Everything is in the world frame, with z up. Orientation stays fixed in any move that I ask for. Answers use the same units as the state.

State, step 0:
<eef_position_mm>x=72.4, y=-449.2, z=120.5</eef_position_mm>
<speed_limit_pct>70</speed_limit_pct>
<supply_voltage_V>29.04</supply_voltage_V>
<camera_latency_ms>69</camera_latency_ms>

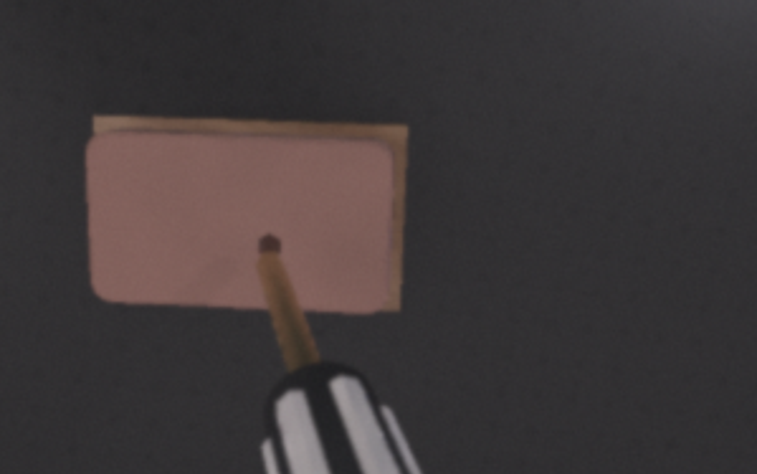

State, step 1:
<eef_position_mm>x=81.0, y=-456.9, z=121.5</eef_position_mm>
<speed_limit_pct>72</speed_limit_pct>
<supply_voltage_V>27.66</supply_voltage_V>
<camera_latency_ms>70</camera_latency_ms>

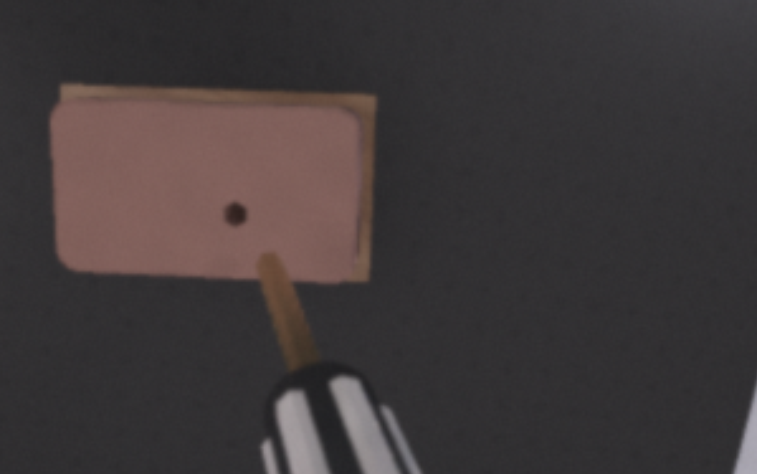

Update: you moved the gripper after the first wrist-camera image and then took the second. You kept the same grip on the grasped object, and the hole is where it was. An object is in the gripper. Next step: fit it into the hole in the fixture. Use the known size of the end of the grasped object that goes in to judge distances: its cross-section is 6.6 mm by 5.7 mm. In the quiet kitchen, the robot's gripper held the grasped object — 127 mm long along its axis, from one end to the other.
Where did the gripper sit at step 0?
x=72.4, y=-449.2, z=120.5

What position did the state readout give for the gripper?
x=81.0, y=-456.9, z=121.5
